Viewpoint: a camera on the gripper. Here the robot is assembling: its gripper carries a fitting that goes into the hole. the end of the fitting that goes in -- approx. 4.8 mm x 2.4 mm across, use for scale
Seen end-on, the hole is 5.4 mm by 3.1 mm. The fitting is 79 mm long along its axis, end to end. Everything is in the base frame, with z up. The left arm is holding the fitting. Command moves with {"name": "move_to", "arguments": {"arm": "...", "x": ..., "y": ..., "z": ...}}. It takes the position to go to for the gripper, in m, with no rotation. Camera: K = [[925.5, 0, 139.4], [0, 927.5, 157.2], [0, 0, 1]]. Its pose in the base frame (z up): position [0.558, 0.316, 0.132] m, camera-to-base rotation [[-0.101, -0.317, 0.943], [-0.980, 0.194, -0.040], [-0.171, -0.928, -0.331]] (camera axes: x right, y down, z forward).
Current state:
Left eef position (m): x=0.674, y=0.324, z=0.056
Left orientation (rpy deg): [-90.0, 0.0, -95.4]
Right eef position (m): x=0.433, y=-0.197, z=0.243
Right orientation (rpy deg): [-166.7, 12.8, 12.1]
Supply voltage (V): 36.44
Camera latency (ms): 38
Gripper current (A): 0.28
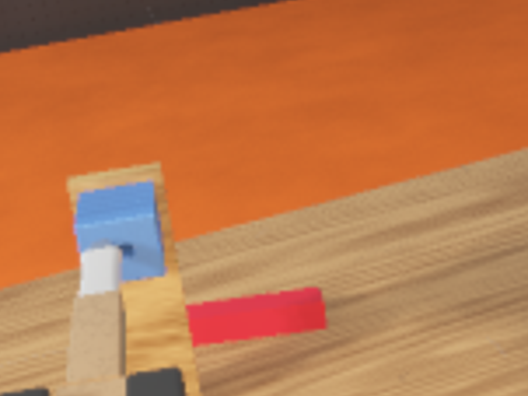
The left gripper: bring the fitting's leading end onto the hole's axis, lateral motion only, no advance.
{"name": "move_to", "arguments": {"arm": "left", "x": 0.674, "y": 0.321, "z": 0.053}}
